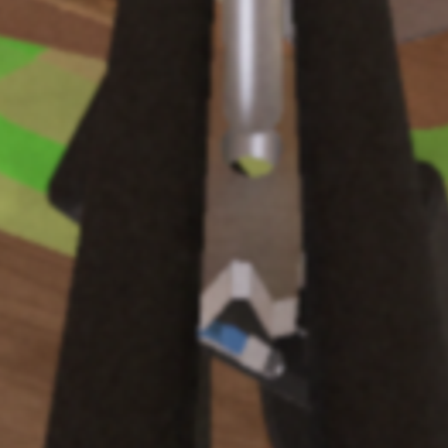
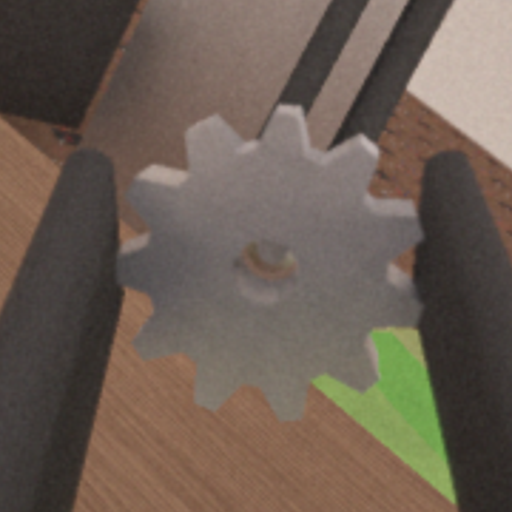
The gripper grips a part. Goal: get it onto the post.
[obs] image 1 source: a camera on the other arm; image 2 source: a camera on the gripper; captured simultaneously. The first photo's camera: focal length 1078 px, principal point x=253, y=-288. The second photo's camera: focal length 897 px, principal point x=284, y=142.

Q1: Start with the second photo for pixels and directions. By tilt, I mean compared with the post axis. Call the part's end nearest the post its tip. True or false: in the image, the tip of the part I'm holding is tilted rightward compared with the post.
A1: True
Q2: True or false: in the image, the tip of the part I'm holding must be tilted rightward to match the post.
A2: False
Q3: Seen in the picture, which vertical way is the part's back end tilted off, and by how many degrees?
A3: Down, 5°
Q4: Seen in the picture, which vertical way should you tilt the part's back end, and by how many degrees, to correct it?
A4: Up, 5°
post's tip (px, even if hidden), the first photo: x=252, y=118
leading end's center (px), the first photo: x=251, y=147
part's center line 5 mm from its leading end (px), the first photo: x=250, y=170
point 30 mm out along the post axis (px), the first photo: x=252, y=274
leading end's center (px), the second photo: x=272, y=251
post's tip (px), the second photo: x=272, y=248
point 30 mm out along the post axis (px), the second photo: x=263, y=311
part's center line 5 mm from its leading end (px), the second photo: x=268, y=263
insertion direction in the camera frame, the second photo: [0.01, -0.06, 1.00]
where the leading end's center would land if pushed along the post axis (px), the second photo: x=273, y=244
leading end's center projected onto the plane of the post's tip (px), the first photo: x=251, y=122
